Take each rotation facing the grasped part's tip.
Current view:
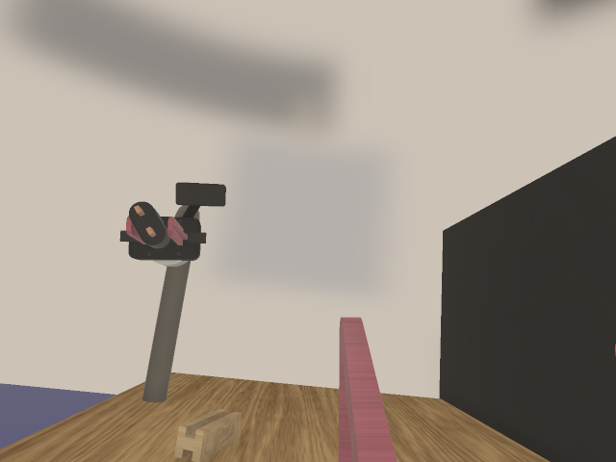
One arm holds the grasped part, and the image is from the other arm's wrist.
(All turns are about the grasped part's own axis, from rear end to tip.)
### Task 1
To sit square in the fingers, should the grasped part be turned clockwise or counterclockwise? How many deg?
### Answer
Clockwise, 30°
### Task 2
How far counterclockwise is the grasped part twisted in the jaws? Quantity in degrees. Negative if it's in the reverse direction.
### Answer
30
